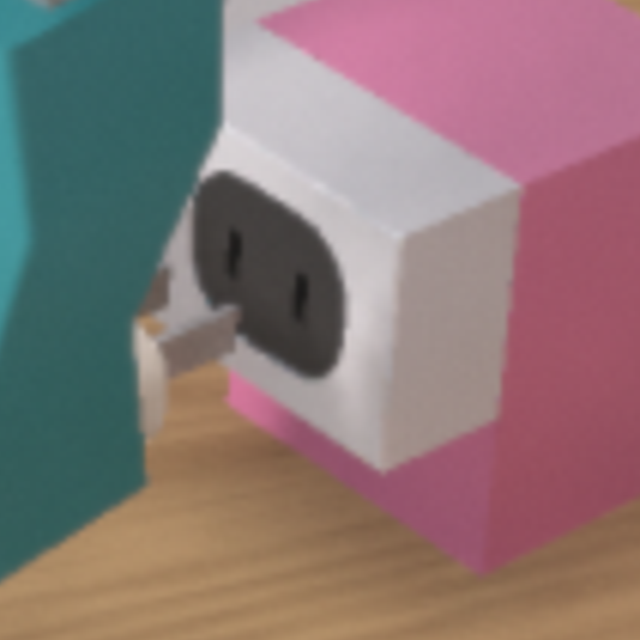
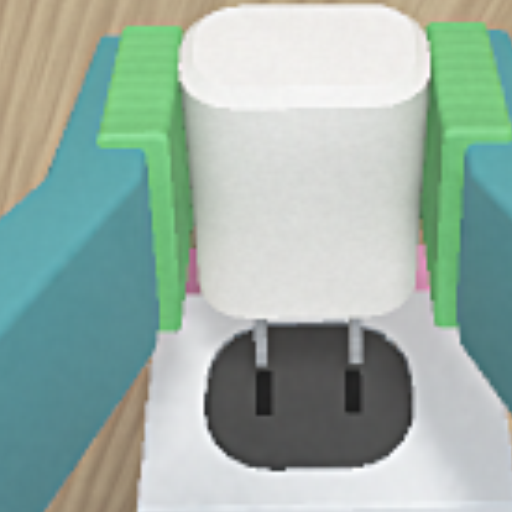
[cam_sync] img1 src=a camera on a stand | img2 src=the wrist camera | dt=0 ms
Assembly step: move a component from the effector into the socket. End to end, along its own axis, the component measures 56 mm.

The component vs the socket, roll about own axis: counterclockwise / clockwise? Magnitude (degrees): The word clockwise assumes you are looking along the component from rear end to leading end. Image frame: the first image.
0.0 degrees
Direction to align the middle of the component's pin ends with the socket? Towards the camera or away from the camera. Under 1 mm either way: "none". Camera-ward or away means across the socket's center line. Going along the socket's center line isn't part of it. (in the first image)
none
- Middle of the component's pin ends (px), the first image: (201, 304)
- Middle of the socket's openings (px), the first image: (266, 276)
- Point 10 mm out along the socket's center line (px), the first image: (207, 301)
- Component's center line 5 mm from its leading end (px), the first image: (170, 317)
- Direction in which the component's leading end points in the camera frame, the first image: [0.65, -0.31, 0.69]
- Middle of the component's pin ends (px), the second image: (308, 346)
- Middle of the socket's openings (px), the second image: (309, 392)
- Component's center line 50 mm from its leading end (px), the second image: (305, 84)
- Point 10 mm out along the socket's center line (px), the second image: (308, 350)
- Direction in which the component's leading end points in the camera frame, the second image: [0.00, 0.78, 0.63]
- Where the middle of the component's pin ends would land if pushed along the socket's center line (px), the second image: (309, 391)
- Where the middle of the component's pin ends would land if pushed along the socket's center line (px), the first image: (266, 276)
